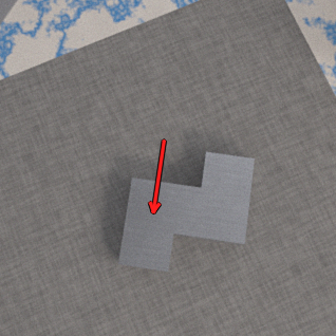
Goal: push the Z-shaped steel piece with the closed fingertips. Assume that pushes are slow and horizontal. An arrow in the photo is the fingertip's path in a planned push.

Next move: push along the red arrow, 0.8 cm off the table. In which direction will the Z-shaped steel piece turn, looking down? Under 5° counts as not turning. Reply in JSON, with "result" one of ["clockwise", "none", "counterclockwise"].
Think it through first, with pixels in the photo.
The push goes from (164, 140) to (153, 211).
In the photo, it goes mostly down.
The center of mass is at (186, 211).
The push's line passes left of the center of mass.
Pushing down, left of the center of mass, turns it counterclockwise.
Answer: {"result": "counterclockwise"}
